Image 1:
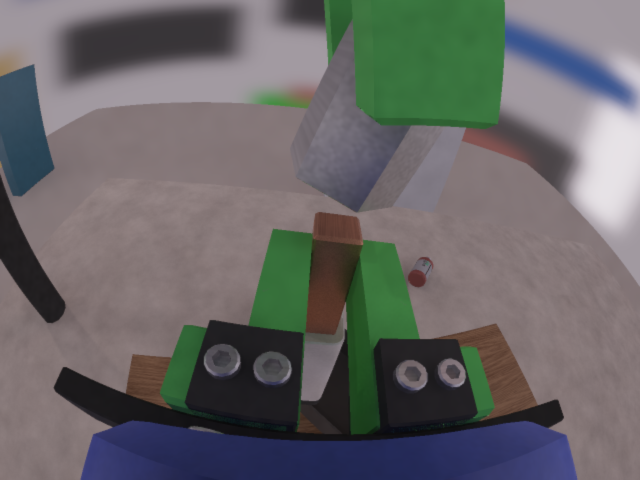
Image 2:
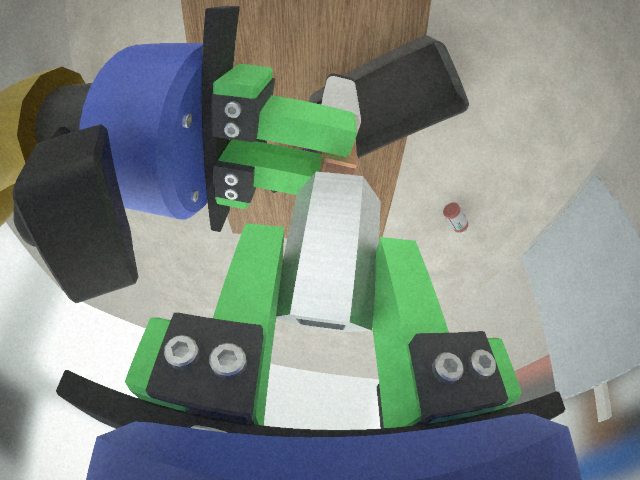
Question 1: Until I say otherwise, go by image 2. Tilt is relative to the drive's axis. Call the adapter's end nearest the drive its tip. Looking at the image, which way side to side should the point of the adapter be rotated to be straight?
Left
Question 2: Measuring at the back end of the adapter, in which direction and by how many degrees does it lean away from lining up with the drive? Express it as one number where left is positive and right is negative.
+5°
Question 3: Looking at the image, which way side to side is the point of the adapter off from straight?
Right
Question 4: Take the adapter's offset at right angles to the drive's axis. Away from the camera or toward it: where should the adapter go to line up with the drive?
Away from it
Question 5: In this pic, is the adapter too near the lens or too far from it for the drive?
Too near
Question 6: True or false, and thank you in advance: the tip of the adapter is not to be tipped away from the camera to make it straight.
False
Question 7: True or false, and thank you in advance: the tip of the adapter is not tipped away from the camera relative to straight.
True
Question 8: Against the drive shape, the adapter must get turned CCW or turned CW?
CW
